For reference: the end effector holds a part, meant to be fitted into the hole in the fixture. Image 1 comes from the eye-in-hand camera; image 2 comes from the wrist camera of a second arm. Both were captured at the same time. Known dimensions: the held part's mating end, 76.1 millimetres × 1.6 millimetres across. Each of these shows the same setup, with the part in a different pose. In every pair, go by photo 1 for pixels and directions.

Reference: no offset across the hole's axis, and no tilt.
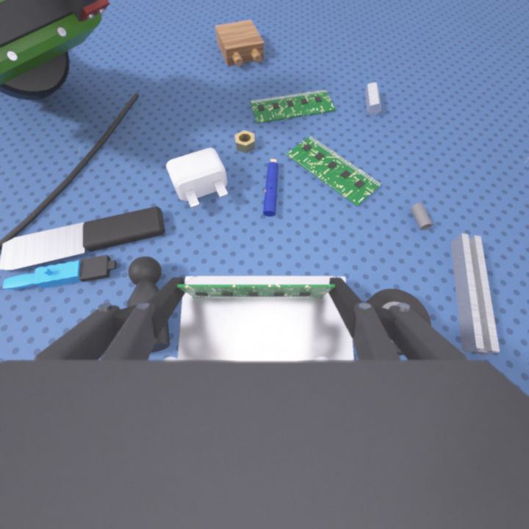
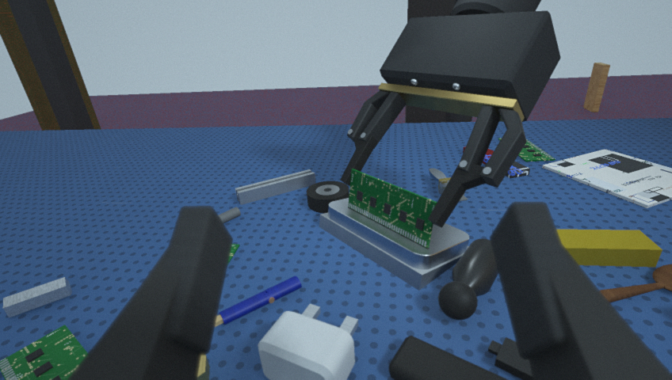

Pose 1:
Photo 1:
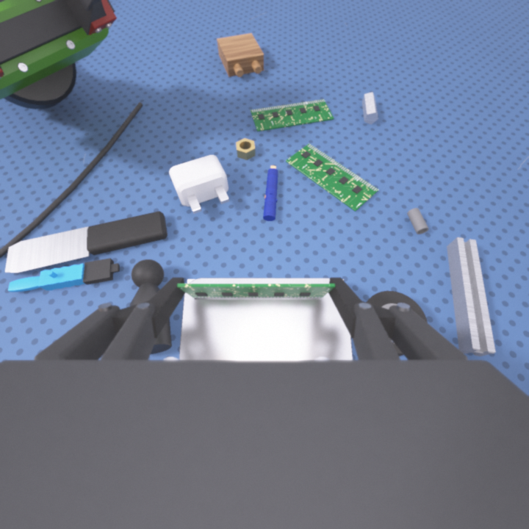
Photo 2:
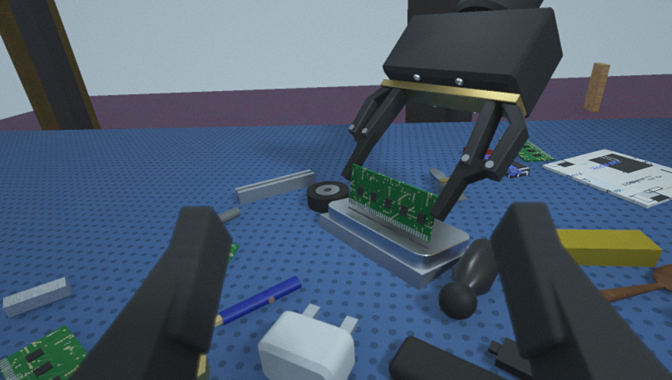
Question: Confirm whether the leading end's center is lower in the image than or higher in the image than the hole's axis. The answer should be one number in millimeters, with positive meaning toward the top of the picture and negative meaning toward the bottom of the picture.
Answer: -0.1
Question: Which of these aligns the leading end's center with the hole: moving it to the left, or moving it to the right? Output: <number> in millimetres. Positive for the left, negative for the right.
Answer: -0.1
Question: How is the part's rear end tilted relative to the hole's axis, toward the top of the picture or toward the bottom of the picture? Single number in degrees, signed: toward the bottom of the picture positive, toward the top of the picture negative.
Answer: 0
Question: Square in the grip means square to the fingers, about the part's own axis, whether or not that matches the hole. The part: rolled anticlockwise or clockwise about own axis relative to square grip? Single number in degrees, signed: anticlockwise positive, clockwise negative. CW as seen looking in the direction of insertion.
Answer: 0
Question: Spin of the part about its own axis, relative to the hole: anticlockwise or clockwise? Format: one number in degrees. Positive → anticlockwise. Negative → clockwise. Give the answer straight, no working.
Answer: 0
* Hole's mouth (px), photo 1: (257, 297)
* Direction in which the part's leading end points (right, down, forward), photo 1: [0.00, 0.29, 0.96]
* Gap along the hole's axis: 4.3 mm

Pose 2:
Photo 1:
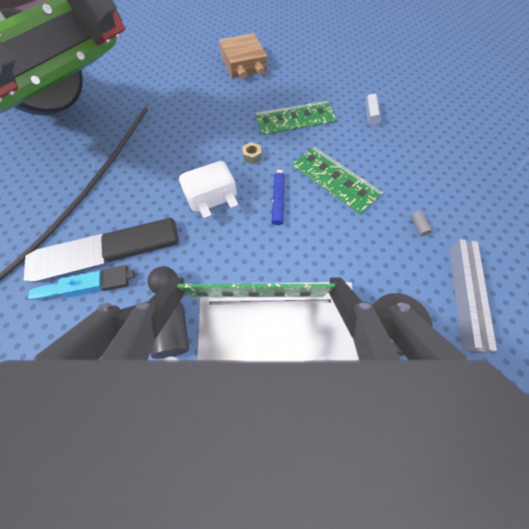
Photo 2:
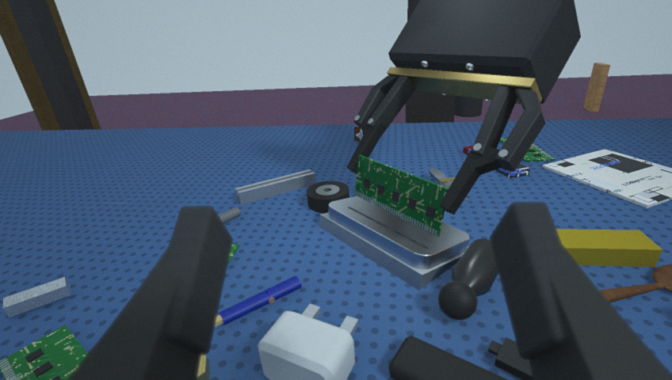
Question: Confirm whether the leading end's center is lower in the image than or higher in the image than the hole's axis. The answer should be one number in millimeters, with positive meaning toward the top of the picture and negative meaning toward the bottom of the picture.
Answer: 1.7
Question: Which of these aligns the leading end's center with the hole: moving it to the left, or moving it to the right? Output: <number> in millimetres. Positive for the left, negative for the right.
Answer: -7.4
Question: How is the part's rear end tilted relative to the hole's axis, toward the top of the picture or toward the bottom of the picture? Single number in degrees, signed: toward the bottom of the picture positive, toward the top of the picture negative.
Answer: -1
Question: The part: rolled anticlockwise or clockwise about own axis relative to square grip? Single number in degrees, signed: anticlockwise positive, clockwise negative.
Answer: 0
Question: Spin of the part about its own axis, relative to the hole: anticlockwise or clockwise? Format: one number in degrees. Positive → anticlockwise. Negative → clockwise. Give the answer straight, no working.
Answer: -1
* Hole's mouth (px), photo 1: (270, 302)
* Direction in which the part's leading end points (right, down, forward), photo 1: [0.02, 0.28, 0.96]
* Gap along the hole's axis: 12.6 mm

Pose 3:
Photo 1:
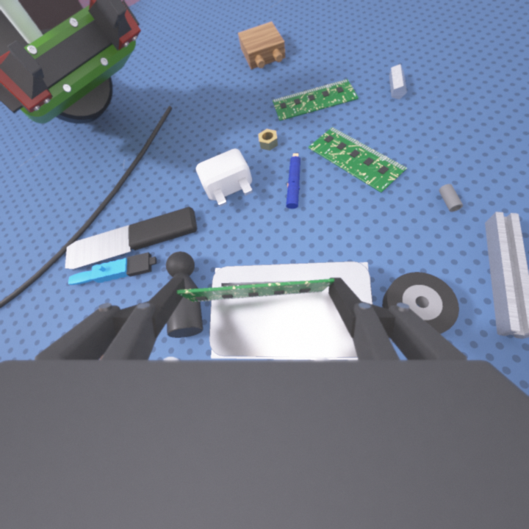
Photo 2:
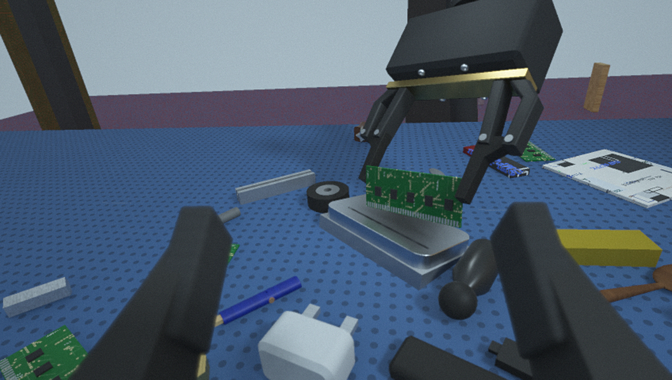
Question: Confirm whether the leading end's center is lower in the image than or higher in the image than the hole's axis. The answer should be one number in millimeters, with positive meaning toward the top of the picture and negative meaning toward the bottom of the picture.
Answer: -9.4
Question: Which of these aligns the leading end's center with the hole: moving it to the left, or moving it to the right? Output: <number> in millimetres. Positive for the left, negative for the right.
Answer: -12.5
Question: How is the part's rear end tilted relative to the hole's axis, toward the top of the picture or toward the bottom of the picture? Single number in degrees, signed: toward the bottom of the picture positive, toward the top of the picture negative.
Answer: 0
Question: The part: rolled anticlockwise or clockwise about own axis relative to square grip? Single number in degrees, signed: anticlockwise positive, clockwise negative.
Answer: 4
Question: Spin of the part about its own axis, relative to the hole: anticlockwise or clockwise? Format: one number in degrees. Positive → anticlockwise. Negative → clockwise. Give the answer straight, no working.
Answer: 4
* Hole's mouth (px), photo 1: (280, 282)
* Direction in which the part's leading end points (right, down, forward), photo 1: [0.00, 0.26, 0.96]
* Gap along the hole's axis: 10.4 mm

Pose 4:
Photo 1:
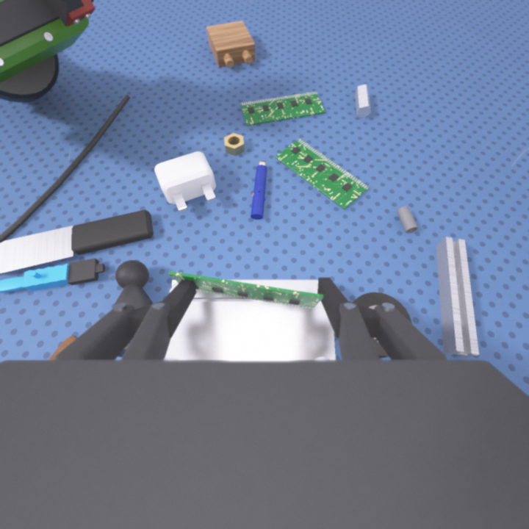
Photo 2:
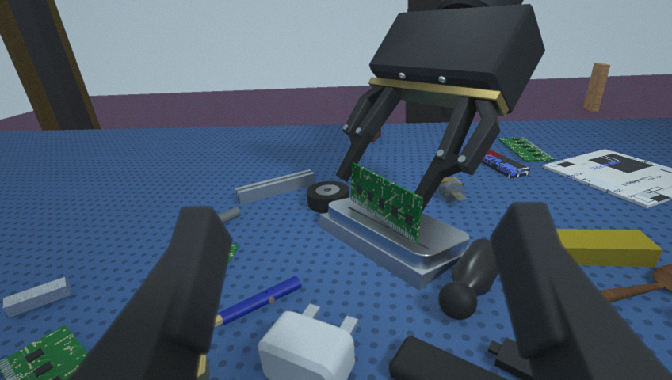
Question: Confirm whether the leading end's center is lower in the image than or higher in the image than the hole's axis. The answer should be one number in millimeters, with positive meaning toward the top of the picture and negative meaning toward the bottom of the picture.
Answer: 0.6
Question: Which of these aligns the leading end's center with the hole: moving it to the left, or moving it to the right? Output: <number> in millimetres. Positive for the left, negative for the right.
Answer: 3.9
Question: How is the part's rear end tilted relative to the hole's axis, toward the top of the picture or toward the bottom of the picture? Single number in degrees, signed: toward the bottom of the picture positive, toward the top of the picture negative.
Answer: -4
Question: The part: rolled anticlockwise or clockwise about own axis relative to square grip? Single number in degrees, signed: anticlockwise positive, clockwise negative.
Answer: -9
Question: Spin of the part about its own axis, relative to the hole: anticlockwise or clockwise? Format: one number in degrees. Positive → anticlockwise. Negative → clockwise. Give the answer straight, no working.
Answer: -9
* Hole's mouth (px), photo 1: (242, 299)
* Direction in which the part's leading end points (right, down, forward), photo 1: [0.00, 0.33, 0.94]
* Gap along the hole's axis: 3.6 mm

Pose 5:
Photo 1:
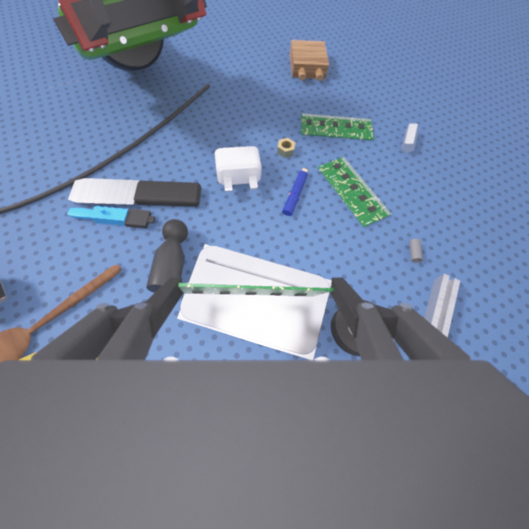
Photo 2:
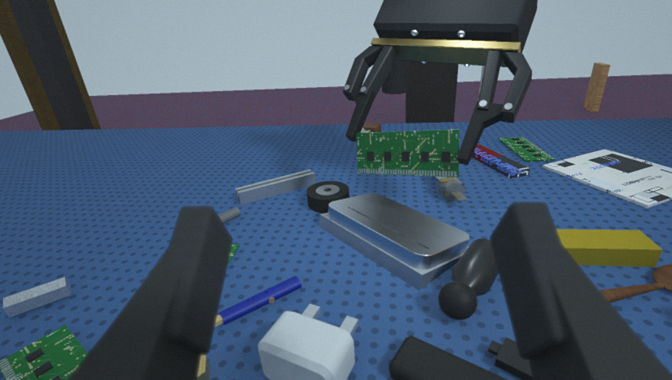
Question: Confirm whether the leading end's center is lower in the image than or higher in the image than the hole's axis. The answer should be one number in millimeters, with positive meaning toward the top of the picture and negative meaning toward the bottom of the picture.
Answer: -19.7
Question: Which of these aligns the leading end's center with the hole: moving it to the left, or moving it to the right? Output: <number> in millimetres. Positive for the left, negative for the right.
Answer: -1.5
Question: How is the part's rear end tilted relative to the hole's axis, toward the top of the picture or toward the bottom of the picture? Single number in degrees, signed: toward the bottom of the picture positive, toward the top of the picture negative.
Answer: 3
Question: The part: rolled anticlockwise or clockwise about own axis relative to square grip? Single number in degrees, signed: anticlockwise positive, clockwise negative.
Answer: 0
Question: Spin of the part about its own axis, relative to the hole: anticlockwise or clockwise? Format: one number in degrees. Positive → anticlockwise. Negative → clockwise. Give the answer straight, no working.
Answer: 17
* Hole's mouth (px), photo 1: (255, 274)
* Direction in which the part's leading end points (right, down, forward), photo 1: [-0.19, 0.21, 0.96]
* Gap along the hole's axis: 33.5 mm
